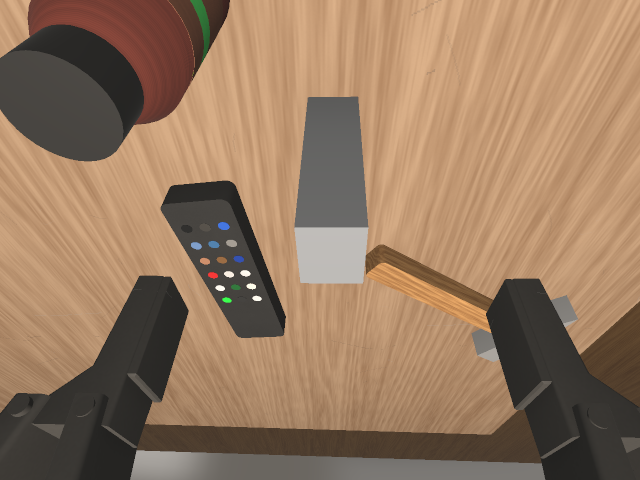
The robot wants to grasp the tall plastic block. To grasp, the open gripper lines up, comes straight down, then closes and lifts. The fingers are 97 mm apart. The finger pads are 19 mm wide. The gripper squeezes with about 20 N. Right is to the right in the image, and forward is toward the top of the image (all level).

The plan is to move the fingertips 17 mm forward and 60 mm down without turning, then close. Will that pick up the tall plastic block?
No.
